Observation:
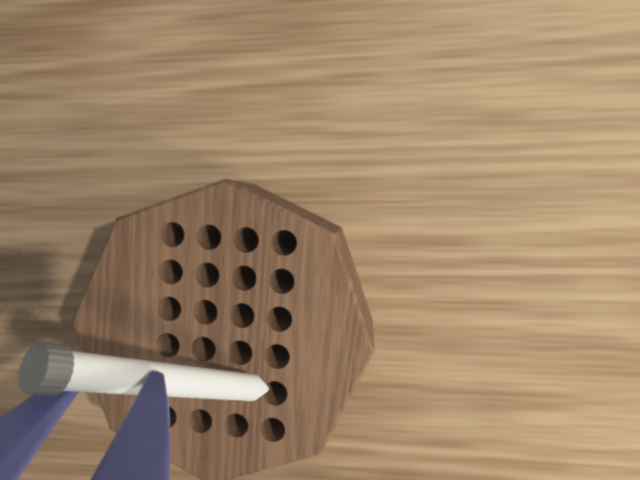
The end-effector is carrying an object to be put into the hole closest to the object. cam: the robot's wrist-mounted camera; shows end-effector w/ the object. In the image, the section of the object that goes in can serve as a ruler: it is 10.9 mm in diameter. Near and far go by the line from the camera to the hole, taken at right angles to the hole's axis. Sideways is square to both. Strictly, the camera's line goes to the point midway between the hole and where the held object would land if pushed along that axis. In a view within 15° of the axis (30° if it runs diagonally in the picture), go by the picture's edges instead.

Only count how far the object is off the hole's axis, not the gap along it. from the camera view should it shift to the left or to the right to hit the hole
to the right

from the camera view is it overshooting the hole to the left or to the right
to the left

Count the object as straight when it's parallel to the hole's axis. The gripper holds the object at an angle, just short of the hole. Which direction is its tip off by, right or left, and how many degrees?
Right, 33.2 degrees

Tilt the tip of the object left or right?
Left

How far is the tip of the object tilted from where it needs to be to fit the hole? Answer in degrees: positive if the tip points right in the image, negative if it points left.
+33.2°

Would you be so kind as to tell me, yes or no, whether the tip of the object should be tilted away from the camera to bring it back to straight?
No

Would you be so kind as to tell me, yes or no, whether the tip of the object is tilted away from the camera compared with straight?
Yes

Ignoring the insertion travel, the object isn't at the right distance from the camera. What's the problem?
It's too close to the camera.

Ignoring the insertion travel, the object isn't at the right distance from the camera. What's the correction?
Move it farther from the camera.

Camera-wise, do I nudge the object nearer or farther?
farther
